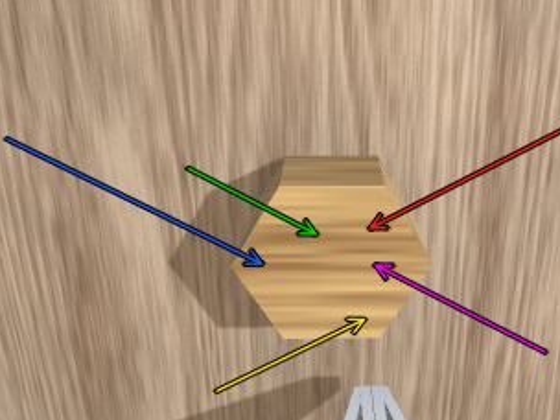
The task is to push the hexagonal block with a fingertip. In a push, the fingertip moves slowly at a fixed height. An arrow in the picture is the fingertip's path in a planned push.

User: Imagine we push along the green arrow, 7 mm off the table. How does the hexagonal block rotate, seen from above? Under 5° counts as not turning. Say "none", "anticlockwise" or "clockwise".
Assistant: none
